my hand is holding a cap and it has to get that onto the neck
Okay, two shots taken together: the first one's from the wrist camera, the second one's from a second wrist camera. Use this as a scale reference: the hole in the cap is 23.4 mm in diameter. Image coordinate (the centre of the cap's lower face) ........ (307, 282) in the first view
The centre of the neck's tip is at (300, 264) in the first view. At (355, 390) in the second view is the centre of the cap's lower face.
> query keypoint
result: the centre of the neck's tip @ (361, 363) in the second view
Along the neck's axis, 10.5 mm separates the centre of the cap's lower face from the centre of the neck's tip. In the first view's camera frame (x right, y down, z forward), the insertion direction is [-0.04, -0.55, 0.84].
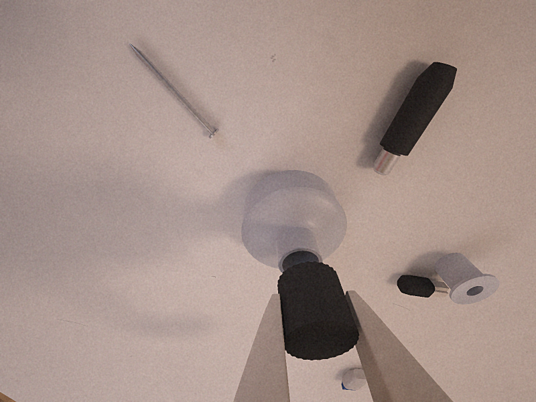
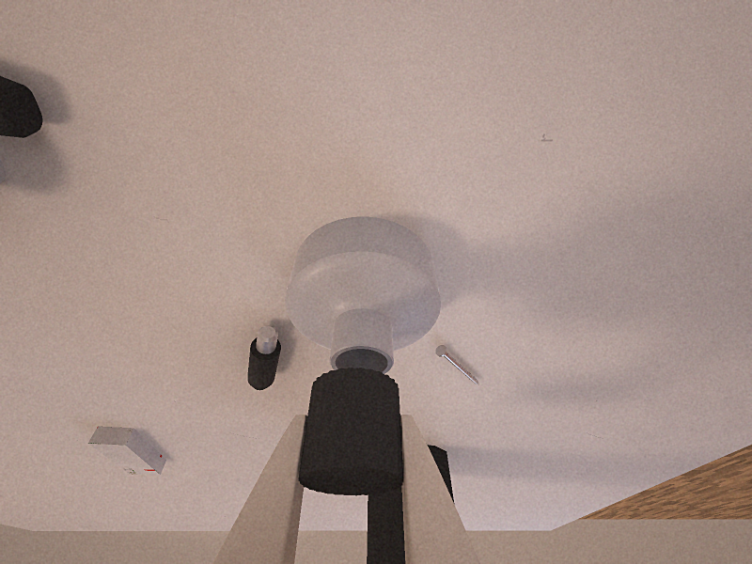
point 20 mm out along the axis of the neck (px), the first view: (307, 299)
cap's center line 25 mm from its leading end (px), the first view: (319, 337)
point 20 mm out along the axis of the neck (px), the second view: (359, 420)
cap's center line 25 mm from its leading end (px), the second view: (351, 475)
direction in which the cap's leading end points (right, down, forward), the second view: [0.00, -0.72, 0.70]
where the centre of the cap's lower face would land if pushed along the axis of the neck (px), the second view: (356, 362)
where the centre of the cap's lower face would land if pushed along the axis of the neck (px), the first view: (303, 265)

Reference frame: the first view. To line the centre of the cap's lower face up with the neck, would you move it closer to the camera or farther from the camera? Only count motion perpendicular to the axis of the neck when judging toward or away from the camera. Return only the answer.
closer

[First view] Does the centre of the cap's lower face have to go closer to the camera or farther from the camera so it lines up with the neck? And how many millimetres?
closer, 1.4 mm
